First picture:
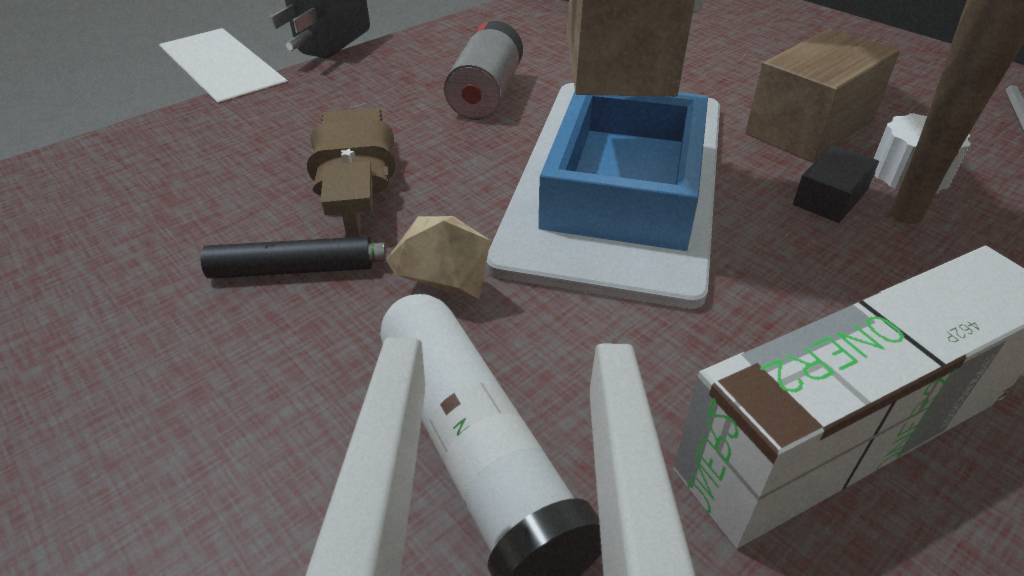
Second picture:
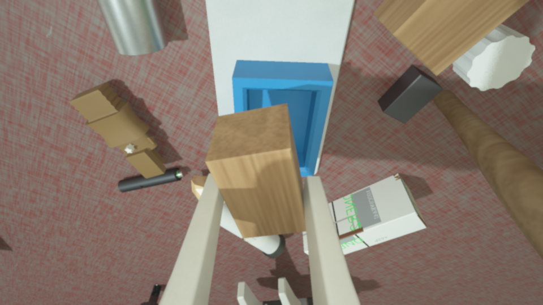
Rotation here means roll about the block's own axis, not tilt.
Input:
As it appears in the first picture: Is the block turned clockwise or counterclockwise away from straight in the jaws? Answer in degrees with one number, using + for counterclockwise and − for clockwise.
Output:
14

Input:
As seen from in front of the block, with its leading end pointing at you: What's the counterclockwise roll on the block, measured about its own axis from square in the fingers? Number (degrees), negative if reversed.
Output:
-14

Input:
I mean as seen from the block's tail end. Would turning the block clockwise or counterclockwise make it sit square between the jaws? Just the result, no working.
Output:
Clockwise

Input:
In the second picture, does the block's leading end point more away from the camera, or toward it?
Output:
Away
